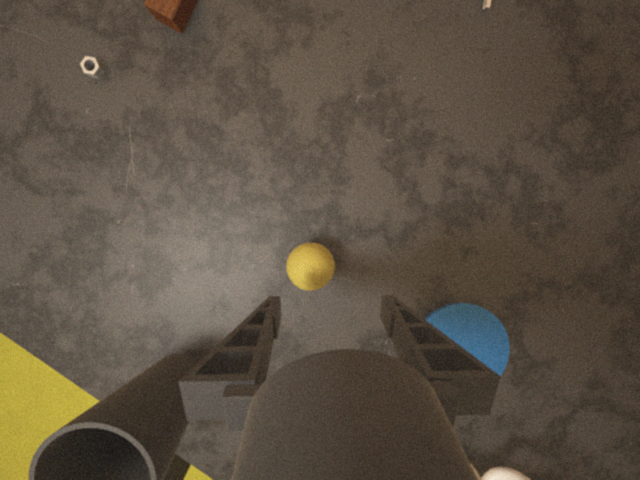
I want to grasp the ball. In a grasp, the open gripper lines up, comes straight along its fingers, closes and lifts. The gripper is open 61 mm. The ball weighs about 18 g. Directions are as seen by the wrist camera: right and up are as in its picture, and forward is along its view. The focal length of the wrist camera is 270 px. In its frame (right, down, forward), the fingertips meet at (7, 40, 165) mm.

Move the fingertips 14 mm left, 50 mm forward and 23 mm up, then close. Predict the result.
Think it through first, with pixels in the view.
Open fingertips: (272, 261) and (349, 261)
Their height above the table: 23 mm
Way in: clear.
The fingers overlap it by 17 mm from their tips.
Width at the pads: 37 mm
Once gripped, the pads press on it about 10° from head-on.
Weight: about 18 g
Center of mass: (310, 266)
The pads can hold that.
Answer: It's held firmly, and lifts cleanly.

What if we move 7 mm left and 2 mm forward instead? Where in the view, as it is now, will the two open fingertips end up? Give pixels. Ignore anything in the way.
(270, 305) and (368, 304)

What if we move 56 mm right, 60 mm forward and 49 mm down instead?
(358, 347) and (431, 346)

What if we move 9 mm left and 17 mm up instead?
(266, 278) and (366, 278)

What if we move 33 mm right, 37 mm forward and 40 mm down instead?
(332, 348) and (413, 347)
